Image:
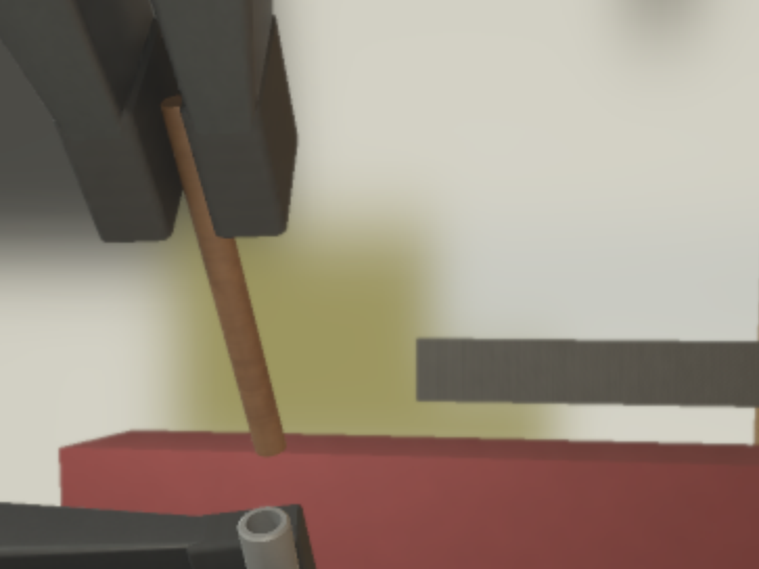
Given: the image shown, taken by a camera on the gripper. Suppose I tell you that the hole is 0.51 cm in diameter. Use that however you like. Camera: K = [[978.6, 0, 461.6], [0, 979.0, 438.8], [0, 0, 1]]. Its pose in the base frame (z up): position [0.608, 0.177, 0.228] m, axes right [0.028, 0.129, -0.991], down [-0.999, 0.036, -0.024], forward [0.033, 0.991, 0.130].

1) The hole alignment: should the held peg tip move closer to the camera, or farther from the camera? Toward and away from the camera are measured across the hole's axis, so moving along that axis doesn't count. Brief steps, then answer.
Tip at [270, 447], hole at [263, 521]
Gap along the axis ≈ 6.3 mm
Pushed straight in, it lands at [277, 480]
Its miss has a component of 37.7 px farther from the camera
Scale that way ≈ 4.3 px/mm
Offset = 37.7 / 4.3 = 8.8 mm
Final answer: closer
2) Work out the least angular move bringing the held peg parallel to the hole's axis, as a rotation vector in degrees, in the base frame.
[2, 3, 0]
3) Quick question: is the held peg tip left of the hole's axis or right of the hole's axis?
right
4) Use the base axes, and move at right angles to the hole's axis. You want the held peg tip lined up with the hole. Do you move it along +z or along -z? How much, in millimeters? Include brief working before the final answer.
Move right ≈ -3.1 mm, along [0.22, 0.32, -0.92]
Move farther from the camera ≈ -8.8 mm, along [0.58, 0.71, 0.39]
z: -3.1 × -0.92 + -8.8 × 0.39 = -0.6 mm
Final answer: 0.6 mm -z
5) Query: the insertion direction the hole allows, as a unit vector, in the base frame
[-0.78, 0.63, 0.02]
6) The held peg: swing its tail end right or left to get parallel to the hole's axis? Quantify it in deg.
3° right
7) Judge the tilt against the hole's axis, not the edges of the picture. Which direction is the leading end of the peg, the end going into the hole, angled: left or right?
right
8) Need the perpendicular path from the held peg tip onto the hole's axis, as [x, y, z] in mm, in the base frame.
[-5.8, -7.2, -0.5]
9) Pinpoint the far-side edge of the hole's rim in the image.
[261, 510]
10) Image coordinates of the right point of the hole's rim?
[281, 518]
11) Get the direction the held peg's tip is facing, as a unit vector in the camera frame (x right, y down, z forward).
[0.09, 0.80, 0.60]
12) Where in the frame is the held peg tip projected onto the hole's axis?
[256, 487]
